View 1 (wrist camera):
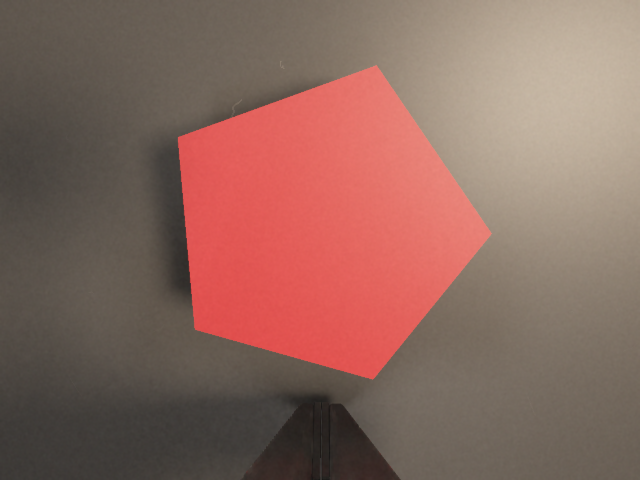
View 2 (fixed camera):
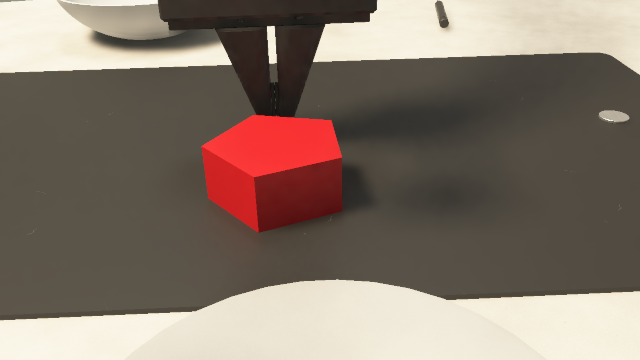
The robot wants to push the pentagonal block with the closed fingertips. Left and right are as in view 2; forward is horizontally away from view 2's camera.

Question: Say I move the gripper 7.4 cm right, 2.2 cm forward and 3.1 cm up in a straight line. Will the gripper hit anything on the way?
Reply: No
